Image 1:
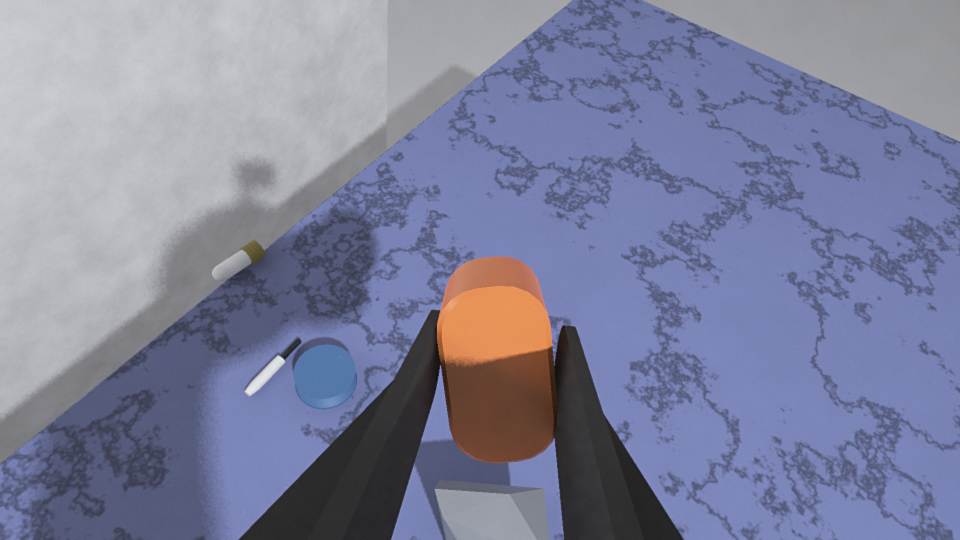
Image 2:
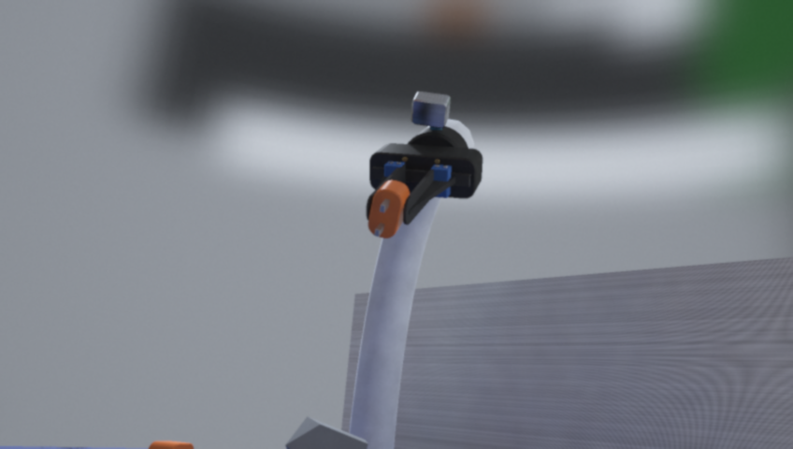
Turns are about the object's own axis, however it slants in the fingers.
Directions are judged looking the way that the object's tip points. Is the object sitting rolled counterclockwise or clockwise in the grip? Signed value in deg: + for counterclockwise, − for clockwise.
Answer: +12
